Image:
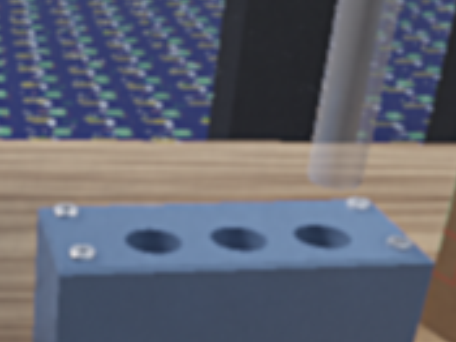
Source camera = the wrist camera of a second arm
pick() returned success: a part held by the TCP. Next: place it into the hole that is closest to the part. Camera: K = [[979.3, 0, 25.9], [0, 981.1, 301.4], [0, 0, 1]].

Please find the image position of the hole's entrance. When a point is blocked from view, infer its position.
(322, 236)
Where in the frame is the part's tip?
(334, 180)
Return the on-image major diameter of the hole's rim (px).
59 px
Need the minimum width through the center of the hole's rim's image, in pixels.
23 px
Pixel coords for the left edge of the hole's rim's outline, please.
(293, 231)
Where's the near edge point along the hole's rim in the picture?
(320, 248)
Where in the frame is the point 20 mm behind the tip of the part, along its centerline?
(352, 84)
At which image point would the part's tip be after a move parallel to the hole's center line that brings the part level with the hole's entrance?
(323, 236)
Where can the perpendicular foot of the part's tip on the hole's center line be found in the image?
(333, 180)
